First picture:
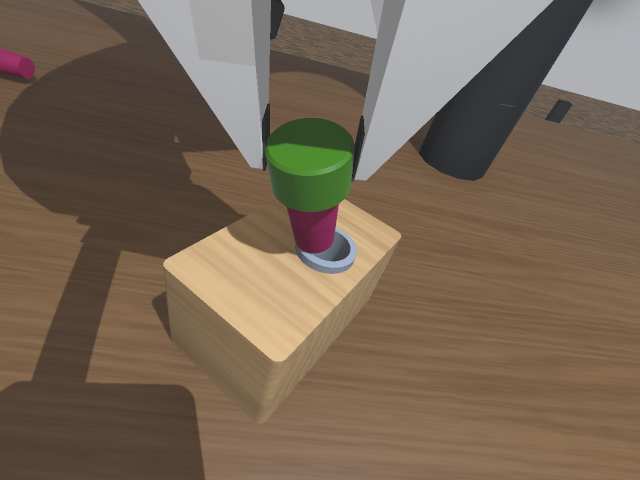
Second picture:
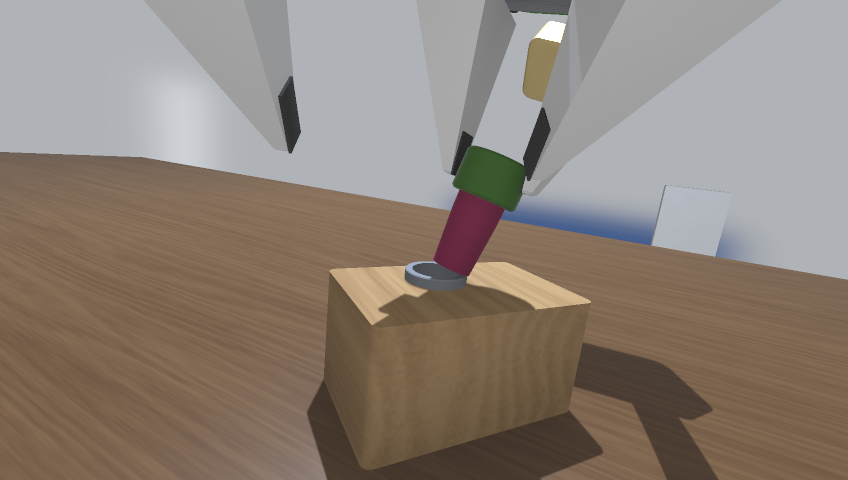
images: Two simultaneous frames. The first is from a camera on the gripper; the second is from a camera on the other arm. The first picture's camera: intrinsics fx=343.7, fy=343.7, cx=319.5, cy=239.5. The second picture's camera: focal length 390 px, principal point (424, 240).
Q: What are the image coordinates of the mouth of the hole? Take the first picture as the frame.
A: (327, 243)

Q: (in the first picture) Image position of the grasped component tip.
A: (314, 237)

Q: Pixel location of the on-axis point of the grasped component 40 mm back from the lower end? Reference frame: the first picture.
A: (310, 159)

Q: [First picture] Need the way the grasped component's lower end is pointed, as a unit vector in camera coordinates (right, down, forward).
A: [0.02, 0.60, 0.80]

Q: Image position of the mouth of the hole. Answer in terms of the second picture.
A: (436, 270)

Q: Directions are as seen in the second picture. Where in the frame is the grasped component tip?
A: (451, 266)

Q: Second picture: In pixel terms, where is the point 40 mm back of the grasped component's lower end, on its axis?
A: (493, 174)

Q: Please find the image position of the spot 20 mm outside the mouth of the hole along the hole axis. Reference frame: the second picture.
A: (442, 222)

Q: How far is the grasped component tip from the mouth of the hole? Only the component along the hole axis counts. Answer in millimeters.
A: 3 mm

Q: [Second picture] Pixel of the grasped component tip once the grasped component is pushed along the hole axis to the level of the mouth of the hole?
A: (450, 273)

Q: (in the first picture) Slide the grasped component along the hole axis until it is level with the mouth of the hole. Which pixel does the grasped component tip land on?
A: (313, 242)

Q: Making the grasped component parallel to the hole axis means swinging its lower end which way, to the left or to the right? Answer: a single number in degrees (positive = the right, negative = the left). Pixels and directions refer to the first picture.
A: -11

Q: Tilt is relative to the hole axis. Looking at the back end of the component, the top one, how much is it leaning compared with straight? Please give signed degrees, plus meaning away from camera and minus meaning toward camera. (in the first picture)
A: -14°

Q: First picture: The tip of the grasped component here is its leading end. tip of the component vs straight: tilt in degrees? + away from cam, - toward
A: +14°

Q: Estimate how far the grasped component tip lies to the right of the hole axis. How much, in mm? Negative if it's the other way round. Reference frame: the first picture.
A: -6

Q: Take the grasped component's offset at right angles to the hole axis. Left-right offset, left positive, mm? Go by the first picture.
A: 6 mm

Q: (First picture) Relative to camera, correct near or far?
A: Far

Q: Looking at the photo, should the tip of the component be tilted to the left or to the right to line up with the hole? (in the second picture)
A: To the right.

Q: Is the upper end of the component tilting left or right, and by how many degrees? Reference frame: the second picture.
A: Right, 17 degrees

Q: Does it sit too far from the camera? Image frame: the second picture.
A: No.

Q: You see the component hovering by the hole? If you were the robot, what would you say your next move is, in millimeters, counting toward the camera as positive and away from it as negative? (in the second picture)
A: -2 mm
